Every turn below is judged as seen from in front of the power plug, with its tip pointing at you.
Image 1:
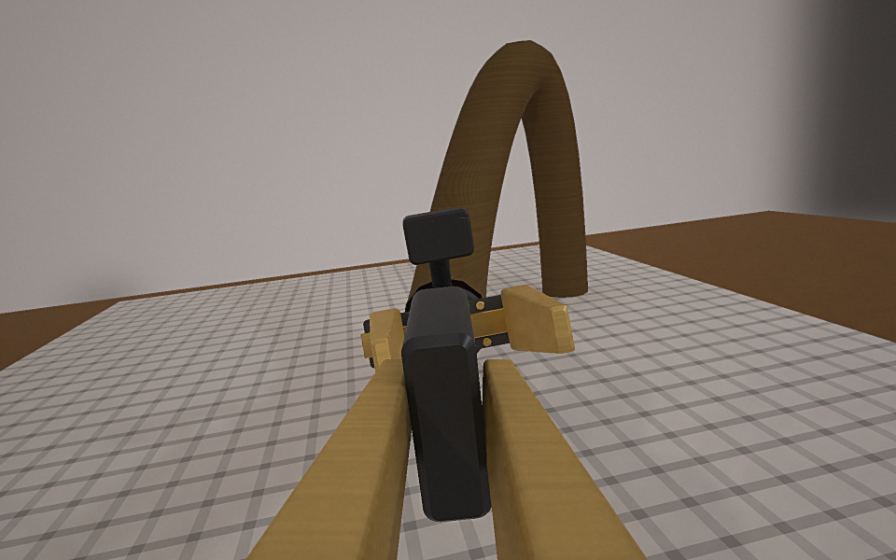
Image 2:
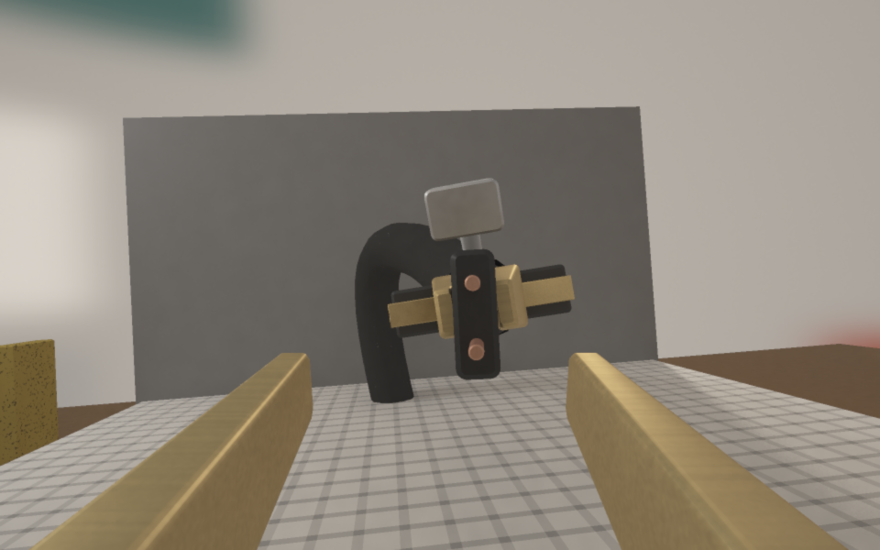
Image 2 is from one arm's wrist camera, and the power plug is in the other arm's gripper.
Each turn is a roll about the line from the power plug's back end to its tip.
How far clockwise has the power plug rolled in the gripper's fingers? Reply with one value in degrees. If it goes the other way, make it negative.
6

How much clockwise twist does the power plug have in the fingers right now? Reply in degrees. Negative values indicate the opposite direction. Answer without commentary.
6
